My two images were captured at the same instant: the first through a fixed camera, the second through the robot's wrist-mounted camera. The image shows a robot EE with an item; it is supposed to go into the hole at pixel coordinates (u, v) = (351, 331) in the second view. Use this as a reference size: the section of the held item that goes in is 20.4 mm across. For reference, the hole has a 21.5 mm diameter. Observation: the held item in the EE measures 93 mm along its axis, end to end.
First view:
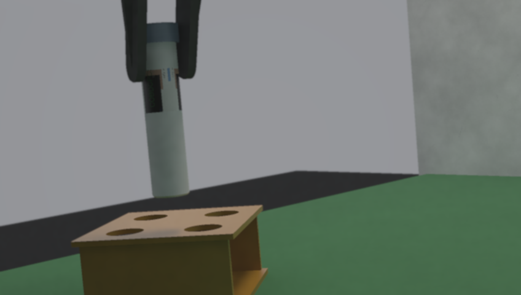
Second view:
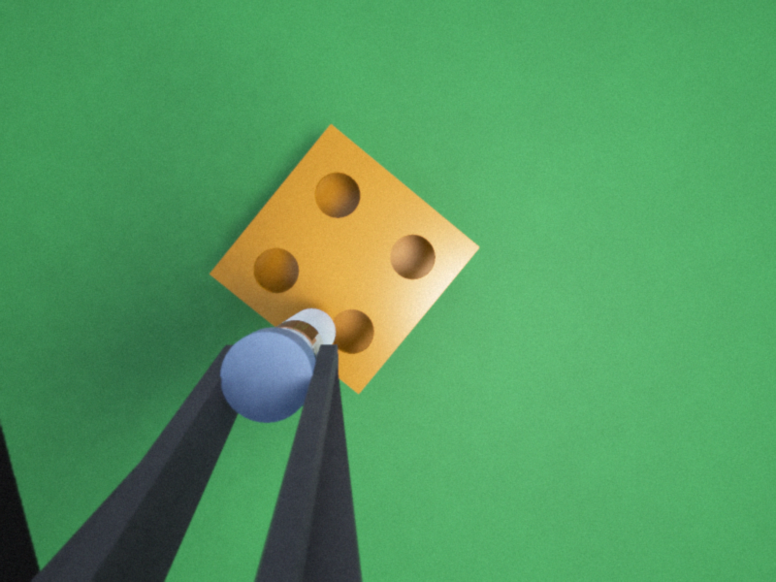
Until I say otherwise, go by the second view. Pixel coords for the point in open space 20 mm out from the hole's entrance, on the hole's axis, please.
(348, 337)

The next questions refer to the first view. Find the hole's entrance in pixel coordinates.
(203, 227)

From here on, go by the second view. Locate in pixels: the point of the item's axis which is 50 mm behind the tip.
(293, 350)

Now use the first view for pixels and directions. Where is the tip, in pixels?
(171, 195)

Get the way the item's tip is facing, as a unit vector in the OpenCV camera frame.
[0.08, 0.99, 0.07]

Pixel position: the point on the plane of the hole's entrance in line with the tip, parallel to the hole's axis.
(174, 232)

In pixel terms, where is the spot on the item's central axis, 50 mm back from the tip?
(162, 103)

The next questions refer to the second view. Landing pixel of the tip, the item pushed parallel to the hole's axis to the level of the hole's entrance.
(317, 325)

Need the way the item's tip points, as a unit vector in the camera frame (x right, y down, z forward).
[-0.02, -0.05, 1.00]

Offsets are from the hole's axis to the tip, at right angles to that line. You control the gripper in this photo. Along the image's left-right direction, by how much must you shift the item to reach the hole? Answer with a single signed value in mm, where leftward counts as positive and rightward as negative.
-16 mm

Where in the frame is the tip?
(312, 331)

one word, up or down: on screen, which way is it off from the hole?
up

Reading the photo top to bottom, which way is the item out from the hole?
Toward the top
